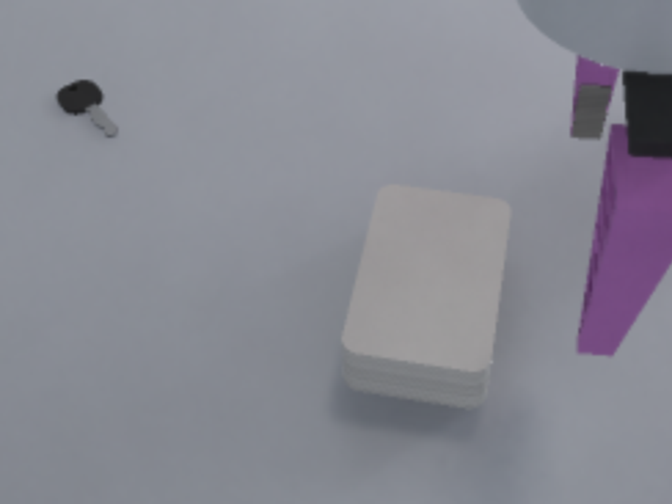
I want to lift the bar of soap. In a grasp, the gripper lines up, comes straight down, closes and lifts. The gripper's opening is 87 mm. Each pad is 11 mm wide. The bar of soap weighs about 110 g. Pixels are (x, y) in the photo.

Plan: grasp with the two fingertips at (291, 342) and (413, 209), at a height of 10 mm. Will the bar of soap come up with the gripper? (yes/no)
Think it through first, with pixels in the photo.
Way in: a finger hits the bar of soap at (423, 189).
Answer: no
